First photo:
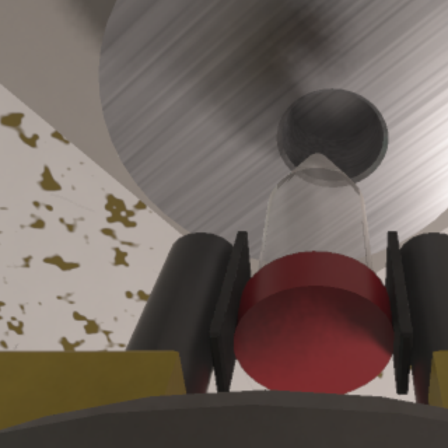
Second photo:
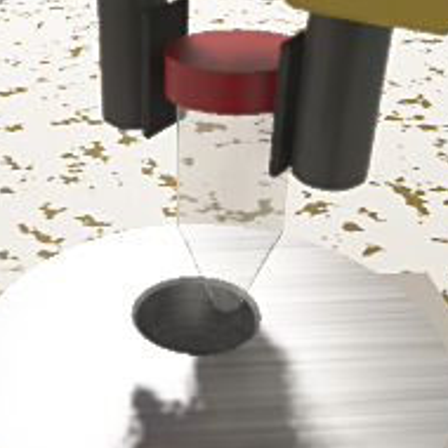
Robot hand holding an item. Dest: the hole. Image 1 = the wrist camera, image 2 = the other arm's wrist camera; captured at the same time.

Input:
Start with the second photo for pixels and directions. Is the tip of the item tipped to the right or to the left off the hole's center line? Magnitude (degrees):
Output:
right, 1 deg
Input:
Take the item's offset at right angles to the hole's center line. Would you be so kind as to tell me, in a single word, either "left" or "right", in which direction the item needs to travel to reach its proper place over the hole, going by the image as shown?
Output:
left
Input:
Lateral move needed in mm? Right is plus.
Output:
-5.9 mm
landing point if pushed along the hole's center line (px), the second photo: (226, 305)
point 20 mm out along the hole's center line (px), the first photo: (330, 190)
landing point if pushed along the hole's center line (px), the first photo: (317, 161)
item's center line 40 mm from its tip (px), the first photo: (315, 295)
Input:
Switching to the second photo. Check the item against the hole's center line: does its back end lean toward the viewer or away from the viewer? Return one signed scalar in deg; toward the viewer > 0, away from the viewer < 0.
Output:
-2
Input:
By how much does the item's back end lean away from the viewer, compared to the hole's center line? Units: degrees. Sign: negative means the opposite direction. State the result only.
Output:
2
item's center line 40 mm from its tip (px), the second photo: (235, 105)
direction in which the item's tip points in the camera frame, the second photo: [0.03, 0.84, 0.55]
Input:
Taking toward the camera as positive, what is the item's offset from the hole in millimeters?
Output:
-3.0 mm
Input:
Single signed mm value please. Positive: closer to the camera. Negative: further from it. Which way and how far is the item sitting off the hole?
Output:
-3.0
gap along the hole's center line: 0.2 mm
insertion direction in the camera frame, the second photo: [0.01, 0.81, 0.58]
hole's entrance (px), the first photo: (332, 140)
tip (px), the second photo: (226, 304)
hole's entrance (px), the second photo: (195, 312)
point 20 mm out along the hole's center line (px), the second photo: (198, 223)
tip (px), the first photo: (317, 162)
